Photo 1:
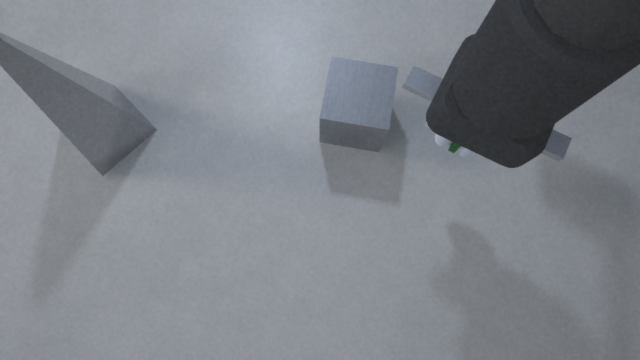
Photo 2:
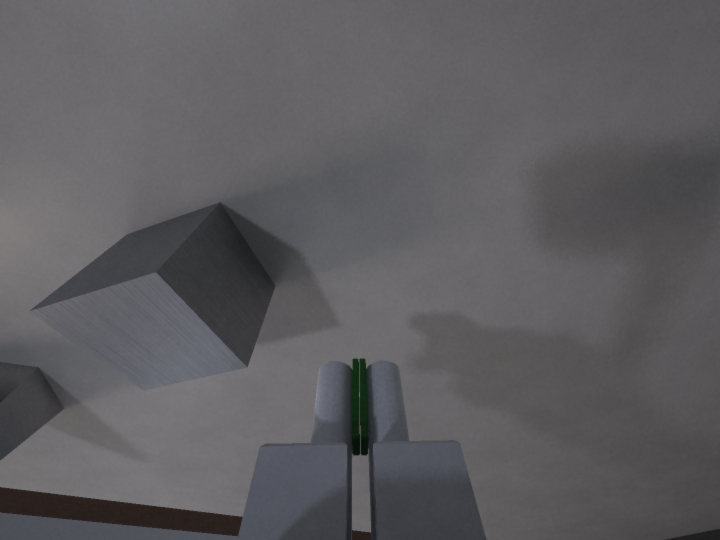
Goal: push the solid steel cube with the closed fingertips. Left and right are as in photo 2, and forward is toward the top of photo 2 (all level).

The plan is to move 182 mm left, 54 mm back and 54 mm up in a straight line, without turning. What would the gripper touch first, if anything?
Nothing
